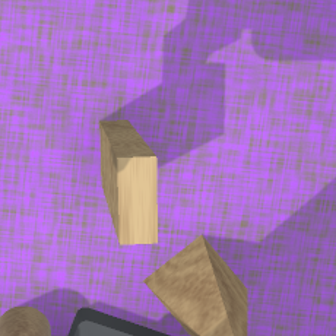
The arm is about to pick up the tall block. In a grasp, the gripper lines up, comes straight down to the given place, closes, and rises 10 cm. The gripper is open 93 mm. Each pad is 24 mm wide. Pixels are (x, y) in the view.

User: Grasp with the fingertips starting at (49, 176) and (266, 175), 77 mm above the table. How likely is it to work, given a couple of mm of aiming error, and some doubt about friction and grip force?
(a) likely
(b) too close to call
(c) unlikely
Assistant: a
